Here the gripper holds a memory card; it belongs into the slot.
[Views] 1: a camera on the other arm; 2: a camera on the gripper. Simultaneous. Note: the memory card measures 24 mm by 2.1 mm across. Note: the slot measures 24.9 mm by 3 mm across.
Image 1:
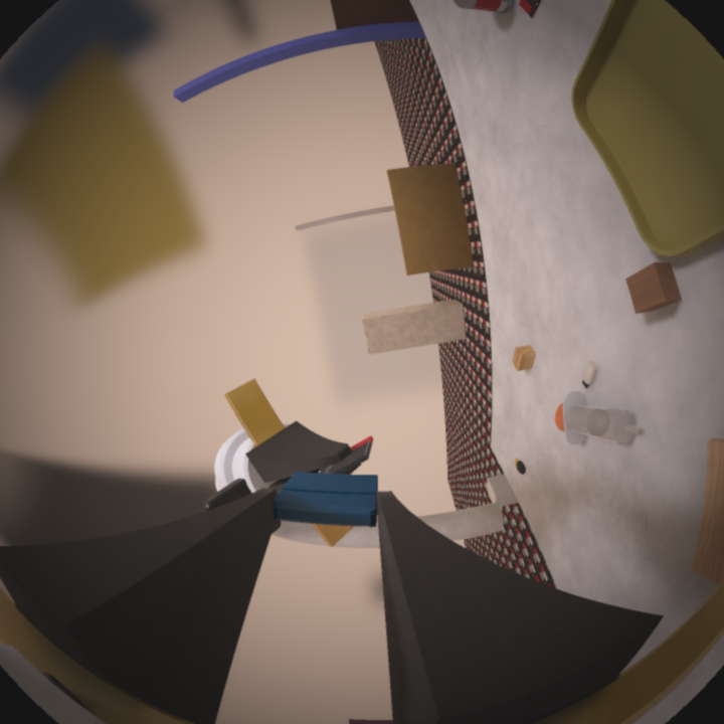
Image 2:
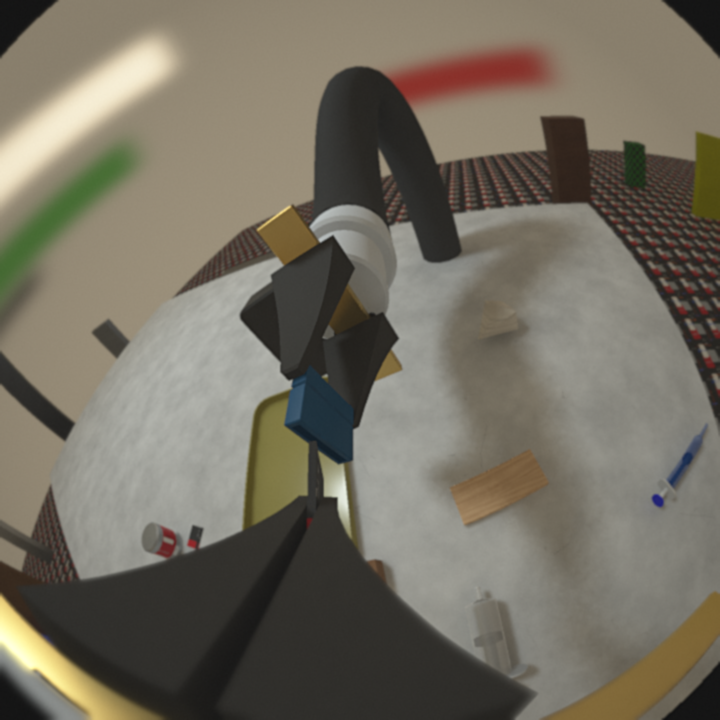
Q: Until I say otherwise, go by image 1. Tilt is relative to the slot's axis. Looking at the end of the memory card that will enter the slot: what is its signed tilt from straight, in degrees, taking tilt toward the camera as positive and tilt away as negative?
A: 2°
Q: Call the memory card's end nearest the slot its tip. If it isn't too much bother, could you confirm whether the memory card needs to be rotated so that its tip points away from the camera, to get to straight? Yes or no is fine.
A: Yes
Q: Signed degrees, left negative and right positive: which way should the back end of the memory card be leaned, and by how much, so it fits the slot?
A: -3°
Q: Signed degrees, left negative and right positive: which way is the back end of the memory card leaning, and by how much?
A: +3°
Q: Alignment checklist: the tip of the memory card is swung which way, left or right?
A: left
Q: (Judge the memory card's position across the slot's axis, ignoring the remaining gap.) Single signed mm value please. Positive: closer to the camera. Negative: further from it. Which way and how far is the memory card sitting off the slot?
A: 1
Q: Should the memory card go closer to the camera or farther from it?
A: Farther
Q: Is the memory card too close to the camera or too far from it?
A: Too close
